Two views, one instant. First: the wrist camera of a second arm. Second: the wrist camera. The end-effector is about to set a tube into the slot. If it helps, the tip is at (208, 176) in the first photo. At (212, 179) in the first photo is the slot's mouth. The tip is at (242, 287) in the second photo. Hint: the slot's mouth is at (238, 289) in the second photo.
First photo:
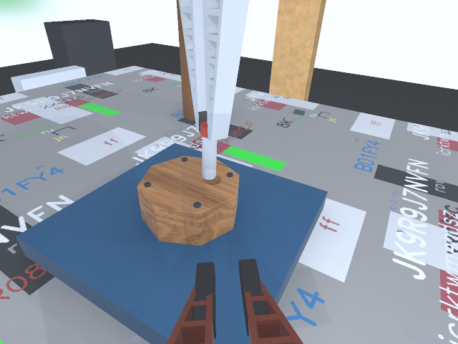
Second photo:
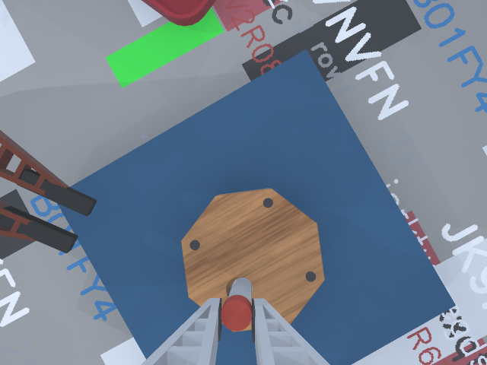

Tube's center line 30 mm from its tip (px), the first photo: (209, 141)
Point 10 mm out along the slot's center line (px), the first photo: (212, 168)
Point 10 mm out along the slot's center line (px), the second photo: (238, 295)
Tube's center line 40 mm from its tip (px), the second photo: (236, 313)
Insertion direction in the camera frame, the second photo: [0.02, 0.00, 1.00]
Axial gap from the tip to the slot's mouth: 2.8 mm
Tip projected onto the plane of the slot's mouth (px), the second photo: (242, 285)
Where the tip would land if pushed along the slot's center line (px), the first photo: (208, 179)
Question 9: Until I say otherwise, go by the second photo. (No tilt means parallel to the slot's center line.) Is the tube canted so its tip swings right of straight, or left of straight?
Right
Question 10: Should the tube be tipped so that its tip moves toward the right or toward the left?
Its tip should move toward the left.
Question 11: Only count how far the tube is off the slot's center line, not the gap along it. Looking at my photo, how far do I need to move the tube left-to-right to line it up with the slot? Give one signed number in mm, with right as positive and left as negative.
-1.6 mm
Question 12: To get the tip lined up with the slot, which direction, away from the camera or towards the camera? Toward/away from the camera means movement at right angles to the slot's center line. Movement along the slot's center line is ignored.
Away
